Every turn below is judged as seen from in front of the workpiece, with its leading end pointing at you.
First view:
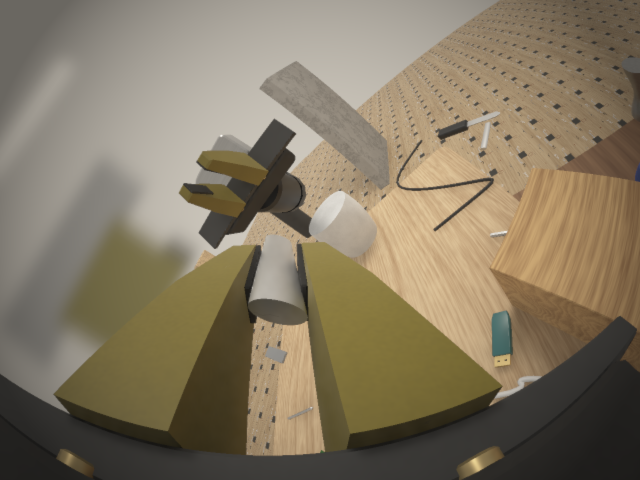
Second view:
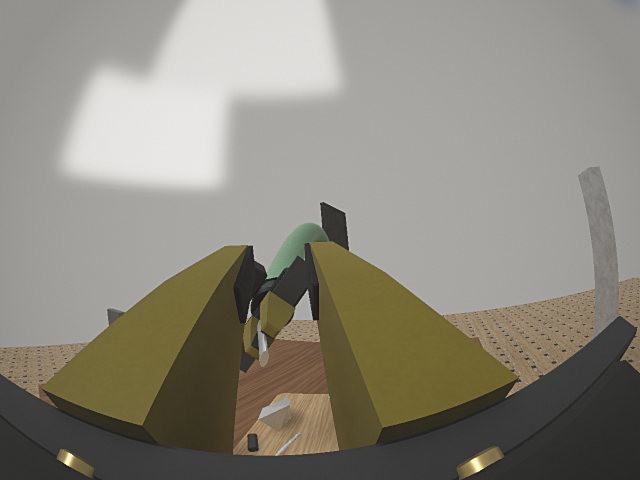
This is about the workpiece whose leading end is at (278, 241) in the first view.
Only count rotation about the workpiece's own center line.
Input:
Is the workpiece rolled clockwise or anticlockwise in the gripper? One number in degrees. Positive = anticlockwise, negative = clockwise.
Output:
19
